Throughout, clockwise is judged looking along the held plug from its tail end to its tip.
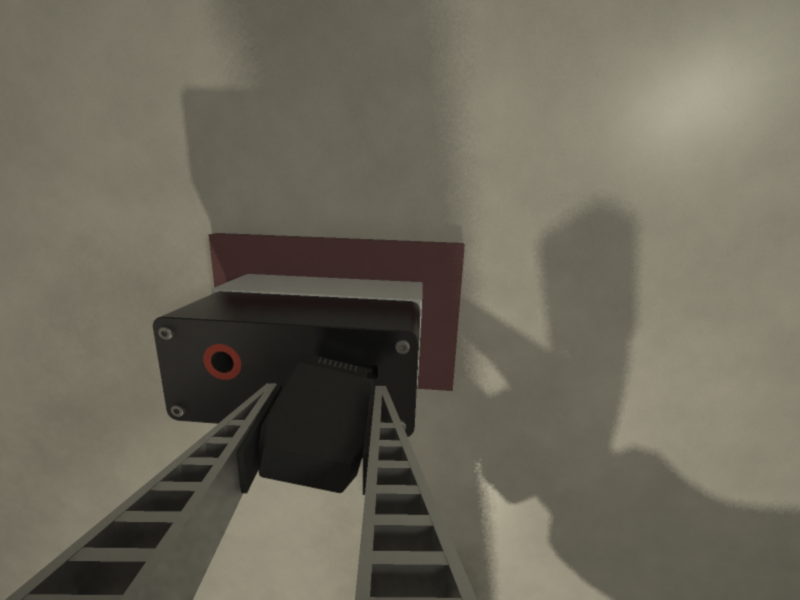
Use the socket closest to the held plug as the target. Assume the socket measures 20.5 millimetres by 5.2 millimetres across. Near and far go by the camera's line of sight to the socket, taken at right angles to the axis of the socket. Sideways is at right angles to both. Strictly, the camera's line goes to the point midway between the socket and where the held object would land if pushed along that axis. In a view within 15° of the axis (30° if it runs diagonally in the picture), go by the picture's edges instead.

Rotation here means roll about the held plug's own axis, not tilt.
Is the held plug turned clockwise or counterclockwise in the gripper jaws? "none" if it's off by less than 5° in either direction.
Clockwise
